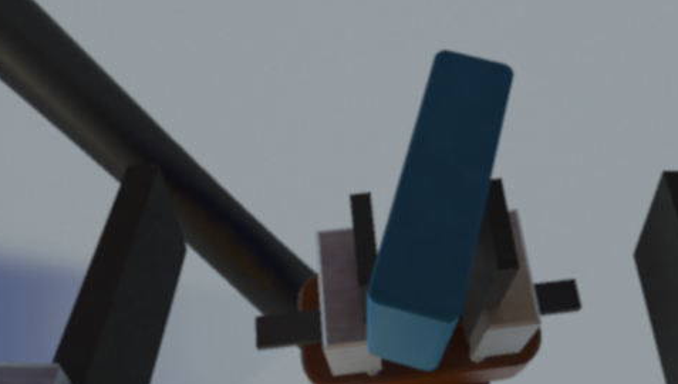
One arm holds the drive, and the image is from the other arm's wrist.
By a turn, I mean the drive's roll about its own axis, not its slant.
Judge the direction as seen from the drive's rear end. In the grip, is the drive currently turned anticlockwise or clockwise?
Anticlockwise

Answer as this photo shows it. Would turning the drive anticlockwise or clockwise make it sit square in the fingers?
Anticlockwise

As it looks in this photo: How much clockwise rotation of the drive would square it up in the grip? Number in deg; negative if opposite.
-22
